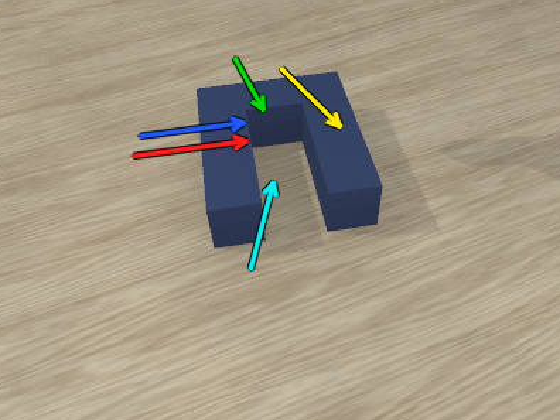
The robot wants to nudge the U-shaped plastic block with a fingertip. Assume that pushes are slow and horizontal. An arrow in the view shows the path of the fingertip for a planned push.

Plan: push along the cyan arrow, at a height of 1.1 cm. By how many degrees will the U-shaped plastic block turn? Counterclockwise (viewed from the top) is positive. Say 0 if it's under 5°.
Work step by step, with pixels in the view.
The push goes from (250, 268) to (273, 182).
In the view, it goes mostly up.
The center of mass is at (279, 146).
The push's line passes through the center of mass.
Pushing up, through the center of mass, slides it with almost no turn.
Answer: 0
